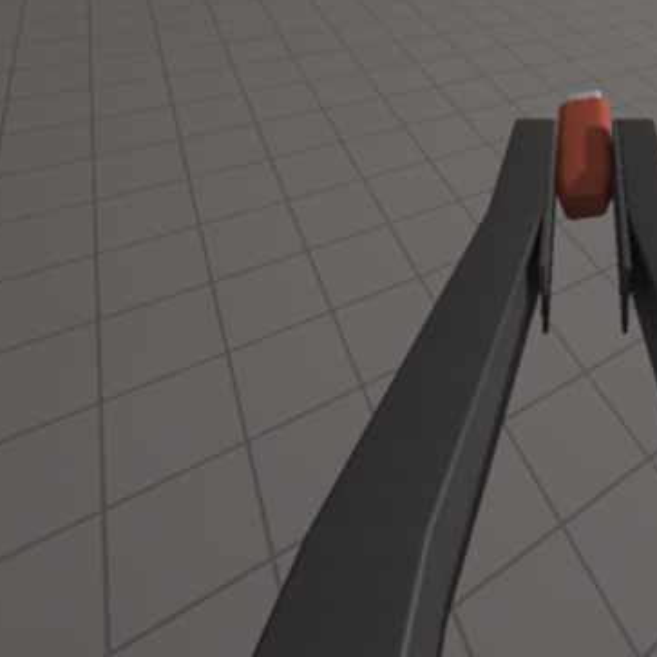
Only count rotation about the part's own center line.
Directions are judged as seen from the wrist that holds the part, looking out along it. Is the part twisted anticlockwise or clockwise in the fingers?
Anticlockwise

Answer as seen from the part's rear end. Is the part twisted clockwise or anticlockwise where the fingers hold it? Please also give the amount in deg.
11° anticlockwise

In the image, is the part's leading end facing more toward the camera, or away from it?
Away

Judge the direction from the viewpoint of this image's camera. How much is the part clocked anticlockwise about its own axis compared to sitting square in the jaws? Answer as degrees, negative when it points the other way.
+11
